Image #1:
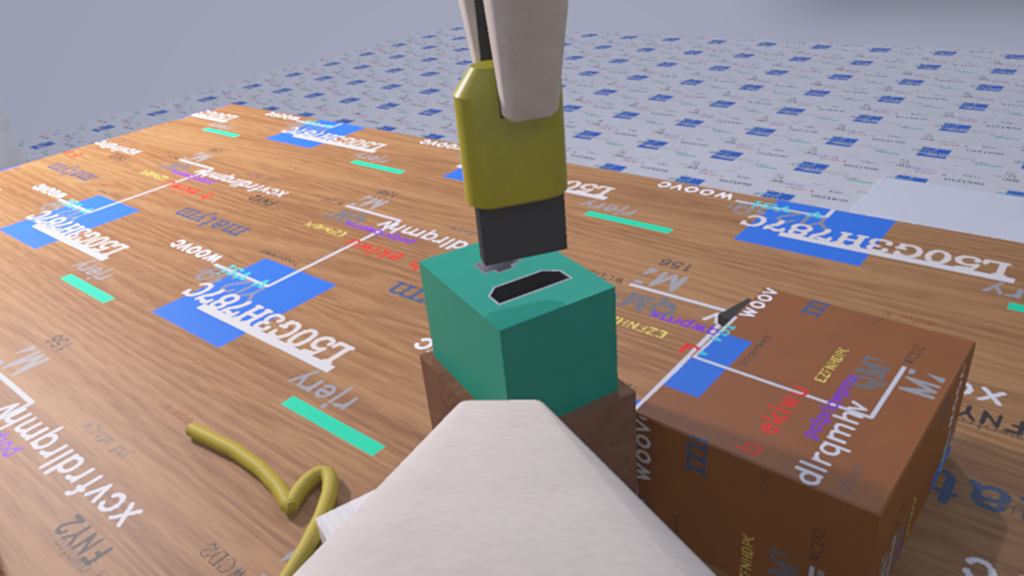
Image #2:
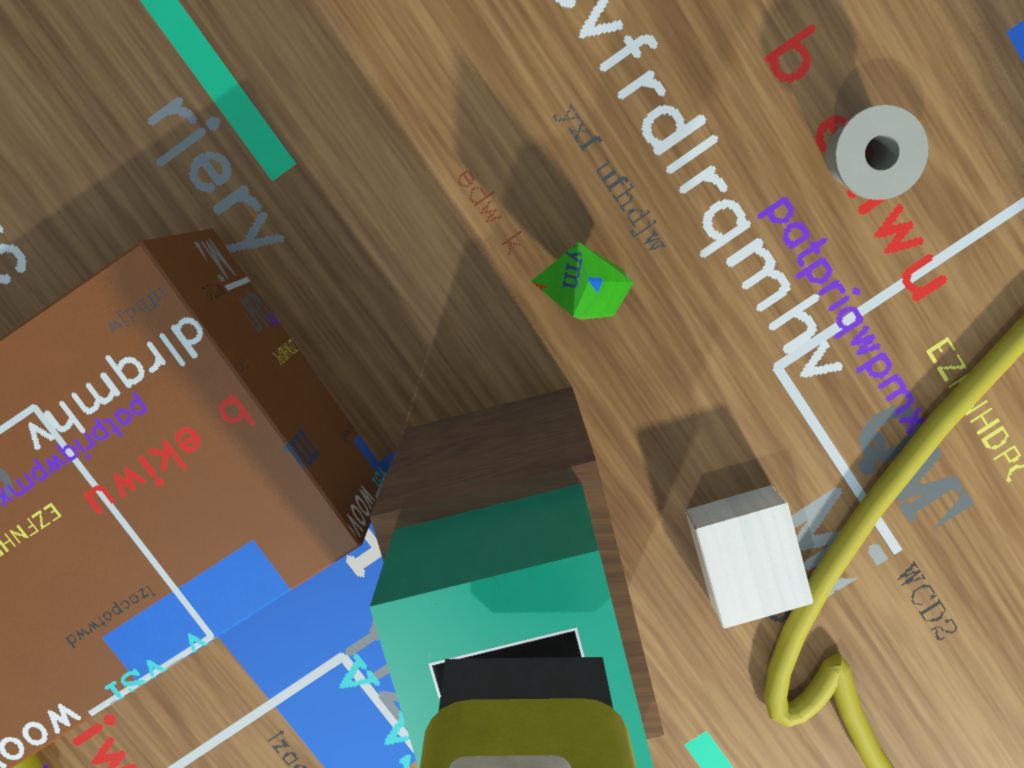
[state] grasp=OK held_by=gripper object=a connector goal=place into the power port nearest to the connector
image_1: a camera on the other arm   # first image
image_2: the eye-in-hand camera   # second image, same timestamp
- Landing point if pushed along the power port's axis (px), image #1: (526, 294)
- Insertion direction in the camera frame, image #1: [0.09, 0.88, 0.47]
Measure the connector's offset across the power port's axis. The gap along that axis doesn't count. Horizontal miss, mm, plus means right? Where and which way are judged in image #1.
-0.6 mm
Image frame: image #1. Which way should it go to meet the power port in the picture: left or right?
Right
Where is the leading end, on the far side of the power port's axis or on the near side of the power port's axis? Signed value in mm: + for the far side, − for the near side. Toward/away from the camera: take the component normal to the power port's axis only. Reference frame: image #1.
-5.5
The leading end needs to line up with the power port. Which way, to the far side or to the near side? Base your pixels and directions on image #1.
Far side
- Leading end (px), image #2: (524, 683)
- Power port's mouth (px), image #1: (527, 284)
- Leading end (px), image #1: (522, 251)
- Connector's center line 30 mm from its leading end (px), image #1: (512, 144)
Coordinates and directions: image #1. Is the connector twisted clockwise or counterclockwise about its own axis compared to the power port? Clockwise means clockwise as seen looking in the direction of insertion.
Clockwise
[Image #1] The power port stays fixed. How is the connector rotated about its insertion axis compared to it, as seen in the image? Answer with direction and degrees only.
clockwise 14 degrees
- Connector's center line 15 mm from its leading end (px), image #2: (526, 739)
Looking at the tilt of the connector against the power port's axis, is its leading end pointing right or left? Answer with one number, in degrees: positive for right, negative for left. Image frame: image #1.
0
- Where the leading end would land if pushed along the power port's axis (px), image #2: (522, 643)
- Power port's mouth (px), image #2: (510, 673)
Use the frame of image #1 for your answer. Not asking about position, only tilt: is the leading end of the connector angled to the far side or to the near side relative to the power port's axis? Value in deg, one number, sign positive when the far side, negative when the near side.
0
